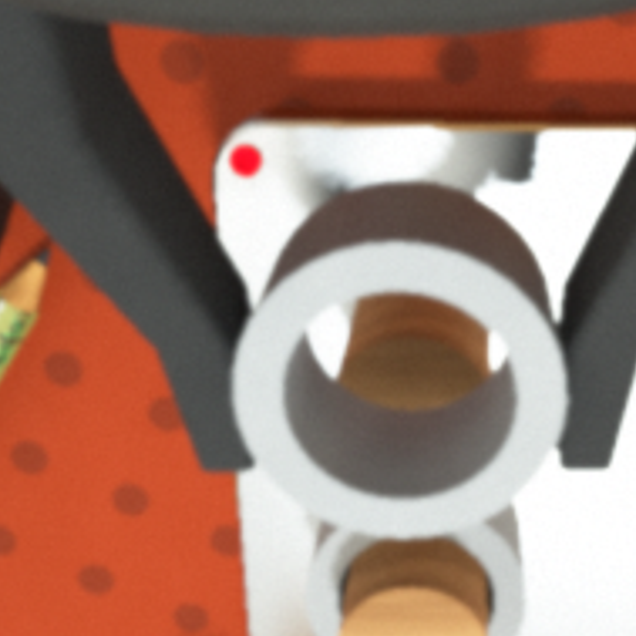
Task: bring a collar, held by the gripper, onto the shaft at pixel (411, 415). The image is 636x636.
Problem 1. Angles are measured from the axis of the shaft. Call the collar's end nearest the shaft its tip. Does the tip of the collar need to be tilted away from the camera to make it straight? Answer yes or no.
yes
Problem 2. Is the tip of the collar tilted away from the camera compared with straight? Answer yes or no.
no
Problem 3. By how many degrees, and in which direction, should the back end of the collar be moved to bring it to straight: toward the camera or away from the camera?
5°, toward the camera
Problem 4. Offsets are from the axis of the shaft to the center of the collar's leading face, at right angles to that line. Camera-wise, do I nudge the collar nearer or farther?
farther
